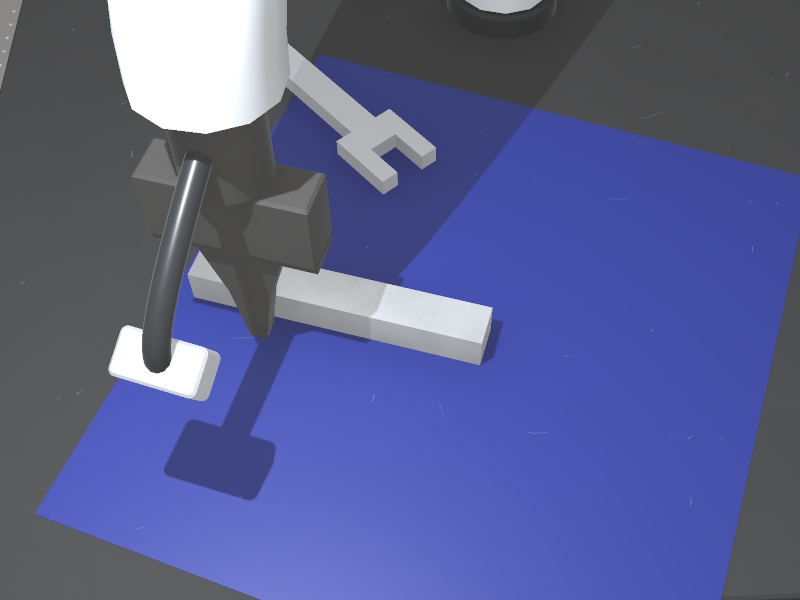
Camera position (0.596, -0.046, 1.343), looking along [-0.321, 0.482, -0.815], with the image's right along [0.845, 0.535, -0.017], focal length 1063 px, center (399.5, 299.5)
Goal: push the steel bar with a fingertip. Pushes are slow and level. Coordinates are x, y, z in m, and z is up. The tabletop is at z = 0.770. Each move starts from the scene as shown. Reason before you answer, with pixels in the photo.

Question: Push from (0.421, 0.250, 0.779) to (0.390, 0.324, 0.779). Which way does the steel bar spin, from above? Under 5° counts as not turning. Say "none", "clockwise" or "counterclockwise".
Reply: Center of mass: (339, 302)
Path: (431, 374) to (449, 272)
Looking along the push, its line passes 0.067 m right of the center of mass.
Pushing on the right turns it counterclockwise.
Answer: counterclockwise

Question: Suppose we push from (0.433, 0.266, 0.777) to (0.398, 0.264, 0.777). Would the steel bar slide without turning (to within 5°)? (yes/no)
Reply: Center of mass: (339, 302)
Path: (462, 365) to (412, 343)
Looking along the push, its line passes 0.003 m left of the center of mass.
That leaves almost no lever to turn it.
Answer: yes
